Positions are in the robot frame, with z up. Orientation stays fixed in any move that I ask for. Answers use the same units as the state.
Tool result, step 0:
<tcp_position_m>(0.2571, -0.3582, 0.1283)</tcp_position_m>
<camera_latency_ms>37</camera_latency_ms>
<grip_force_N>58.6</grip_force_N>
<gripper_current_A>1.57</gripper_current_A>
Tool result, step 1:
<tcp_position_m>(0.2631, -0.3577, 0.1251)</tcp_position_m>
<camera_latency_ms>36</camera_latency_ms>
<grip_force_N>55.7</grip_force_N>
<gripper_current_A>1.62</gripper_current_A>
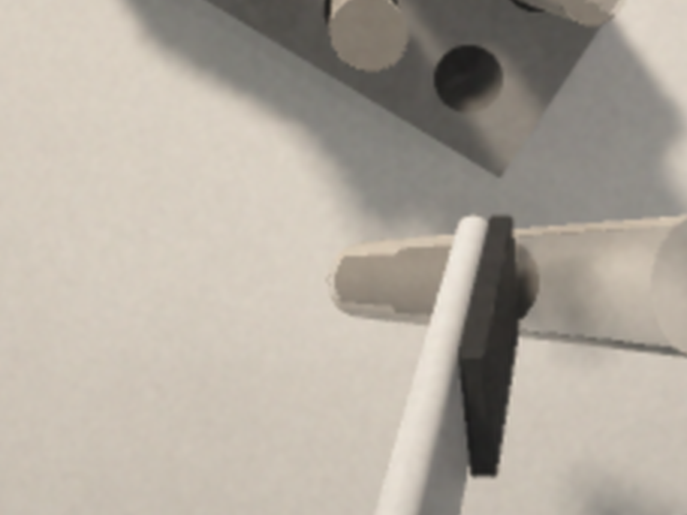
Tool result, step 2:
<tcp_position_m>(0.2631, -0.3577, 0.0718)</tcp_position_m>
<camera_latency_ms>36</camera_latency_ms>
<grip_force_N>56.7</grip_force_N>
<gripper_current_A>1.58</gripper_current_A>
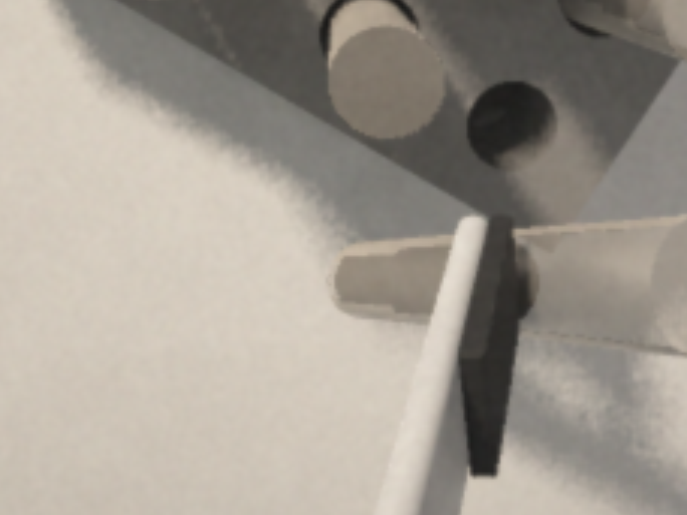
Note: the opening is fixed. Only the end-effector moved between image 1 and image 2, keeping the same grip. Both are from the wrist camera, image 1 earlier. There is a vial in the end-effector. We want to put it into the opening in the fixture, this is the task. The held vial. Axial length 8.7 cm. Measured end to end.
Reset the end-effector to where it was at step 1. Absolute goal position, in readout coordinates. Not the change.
(0.2631, -0.3577, 0.1251)

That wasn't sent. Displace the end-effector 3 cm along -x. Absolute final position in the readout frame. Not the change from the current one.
(0.2331, -0.3577, 0.0718)

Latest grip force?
56.7 N
